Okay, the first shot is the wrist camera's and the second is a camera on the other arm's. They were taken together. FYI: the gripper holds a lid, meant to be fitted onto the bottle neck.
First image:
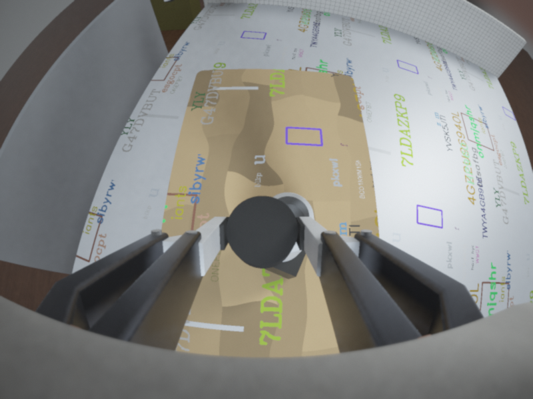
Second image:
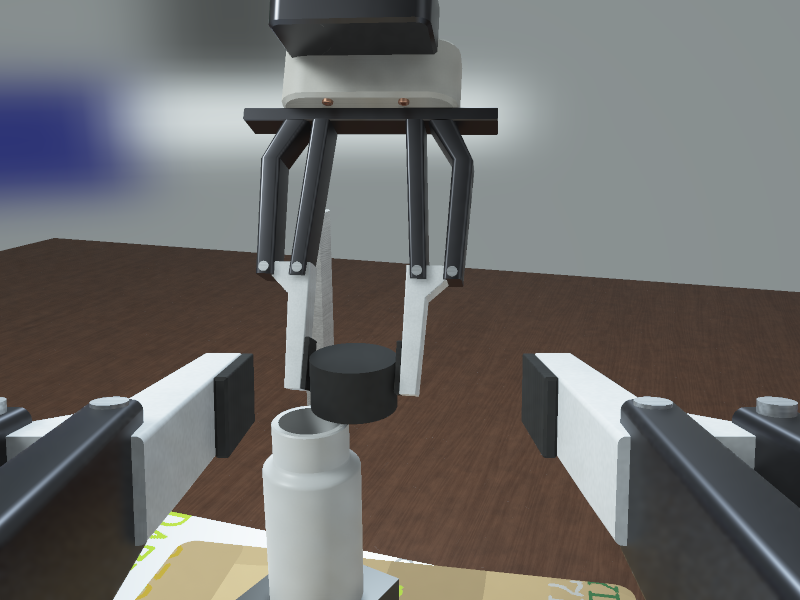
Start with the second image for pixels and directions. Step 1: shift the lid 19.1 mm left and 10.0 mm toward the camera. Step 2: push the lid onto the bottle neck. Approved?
Yes. It's already straight, so go ahead.
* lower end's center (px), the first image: [262, 237]
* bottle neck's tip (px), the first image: [288, 216]
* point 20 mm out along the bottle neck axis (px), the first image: [291, 206]
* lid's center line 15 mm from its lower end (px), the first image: [262, 232]
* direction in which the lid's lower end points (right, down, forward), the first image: [0.01, 0.34, 0.94]
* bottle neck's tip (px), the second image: [310, 420]
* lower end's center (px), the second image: [354, 405]
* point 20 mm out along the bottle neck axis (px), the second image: [308, 376]
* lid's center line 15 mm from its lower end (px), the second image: [353, 373]
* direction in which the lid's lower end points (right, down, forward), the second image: [0.00, 0.96, 0.28]
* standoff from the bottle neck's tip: 1.4 mm
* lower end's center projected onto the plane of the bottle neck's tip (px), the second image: [354, 408]
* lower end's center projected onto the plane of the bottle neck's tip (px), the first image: [263, 238]
